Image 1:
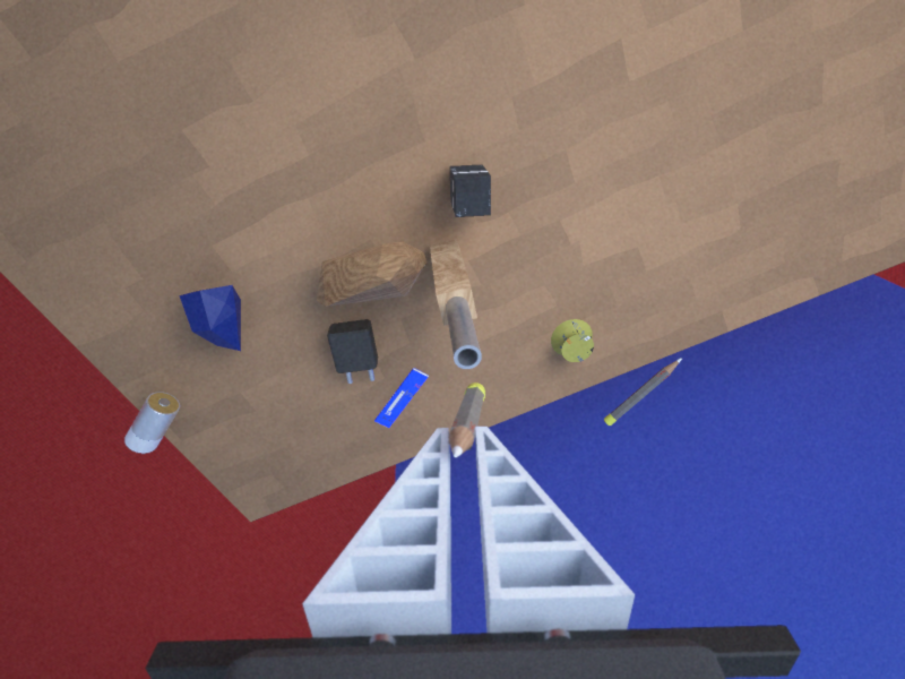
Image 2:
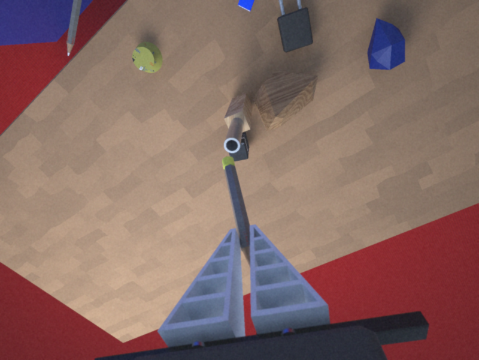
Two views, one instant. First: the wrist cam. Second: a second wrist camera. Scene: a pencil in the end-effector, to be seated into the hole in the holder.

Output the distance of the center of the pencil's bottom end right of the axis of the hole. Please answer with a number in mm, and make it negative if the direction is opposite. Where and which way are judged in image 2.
-0.7
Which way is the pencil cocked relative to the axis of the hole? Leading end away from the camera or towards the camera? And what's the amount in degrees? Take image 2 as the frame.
towards, 18.3 degrees
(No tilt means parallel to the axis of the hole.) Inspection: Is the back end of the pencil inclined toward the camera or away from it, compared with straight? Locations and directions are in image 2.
The back end is inclined 18.3° away from the camera.
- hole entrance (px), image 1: (467, 357)
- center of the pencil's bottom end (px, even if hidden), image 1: (475, 392)
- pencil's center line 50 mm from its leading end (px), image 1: (467, 418)
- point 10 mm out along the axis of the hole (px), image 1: (469, 367)
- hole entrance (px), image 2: (231, 145)
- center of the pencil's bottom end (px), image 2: (227, 159)
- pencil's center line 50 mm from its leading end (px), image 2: (240, 214)
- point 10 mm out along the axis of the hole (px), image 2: (230, 150)
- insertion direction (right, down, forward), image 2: [0.07, -0.50, 0.86]
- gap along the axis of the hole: 29.4 mm
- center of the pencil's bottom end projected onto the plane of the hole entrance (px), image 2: (231, 144)
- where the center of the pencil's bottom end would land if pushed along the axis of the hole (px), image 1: (468, 358)
